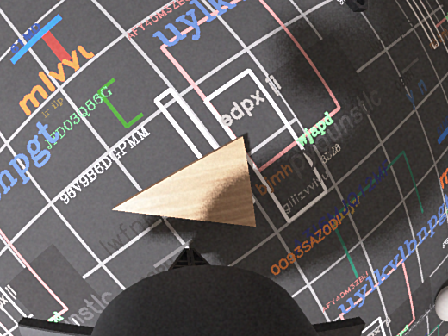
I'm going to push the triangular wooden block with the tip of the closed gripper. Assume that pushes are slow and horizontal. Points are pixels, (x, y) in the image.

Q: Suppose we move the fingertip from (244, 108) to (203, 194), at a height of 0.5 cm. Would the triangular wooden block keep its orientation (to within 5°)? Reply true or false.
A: false
